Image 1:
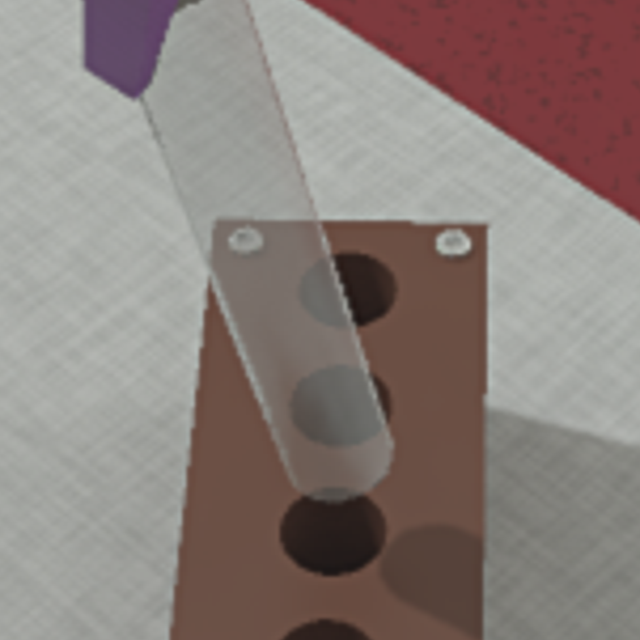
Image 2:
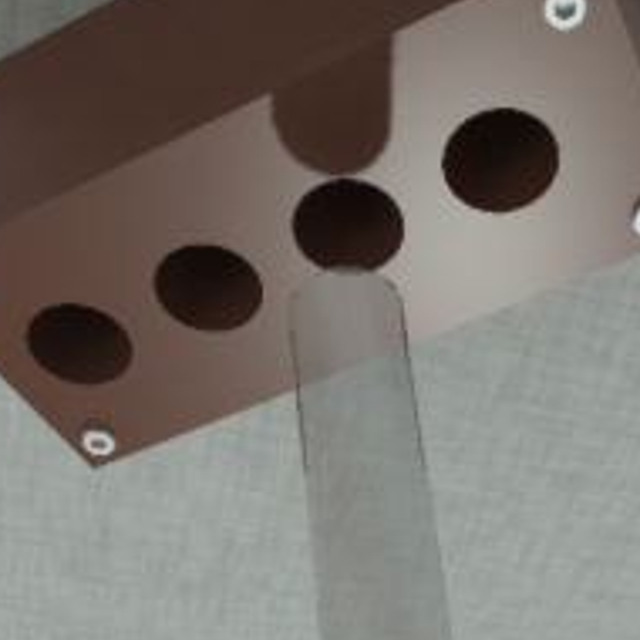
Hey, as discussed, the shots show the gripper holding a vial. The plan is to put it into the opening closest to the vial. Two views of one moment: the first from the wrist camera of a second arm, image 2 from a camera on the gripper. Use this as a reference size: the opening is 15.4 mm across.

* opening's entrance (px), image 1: (333, 531)
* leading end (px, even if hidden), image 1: (340, 460)
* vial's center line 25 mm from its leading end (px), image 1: (300, 350)
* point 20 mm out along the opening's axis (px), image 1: (327, 447)
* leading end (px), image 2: (344, 305)
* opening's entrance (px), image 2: (348, 228)
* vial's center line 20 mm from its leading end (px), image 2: (360, 431)
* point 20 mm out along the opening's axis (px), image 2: (346, 327)
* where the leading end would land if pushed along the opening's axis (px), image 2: (346, 217)
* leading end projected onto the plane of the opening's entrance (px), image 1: (345, 535)
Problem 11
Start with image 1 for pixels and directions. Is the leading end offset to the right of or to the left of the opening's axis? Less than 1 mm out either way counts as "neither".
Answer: right
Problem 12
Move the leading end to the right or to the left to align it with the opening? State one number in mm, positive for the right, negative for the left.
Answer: -1.6
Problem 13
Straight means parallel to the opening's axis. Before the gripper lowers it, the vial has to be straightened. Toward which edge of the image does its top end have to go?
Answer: Right
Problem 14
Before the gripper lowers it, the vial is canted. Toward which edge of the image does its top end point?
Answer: Left
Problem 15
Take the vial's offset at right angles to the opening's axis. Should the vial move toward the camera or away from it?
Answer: away
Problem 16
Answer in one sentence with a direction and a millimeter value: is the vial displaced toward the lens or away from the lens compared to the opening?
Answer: It is displaced 0.8 mm toward the lens.
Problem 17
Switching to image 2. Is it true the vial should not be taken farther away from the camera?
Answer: No
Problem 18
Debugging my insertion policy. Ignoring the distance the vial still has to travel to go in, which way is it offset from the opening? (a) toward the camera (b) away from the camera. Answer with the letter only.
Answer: a
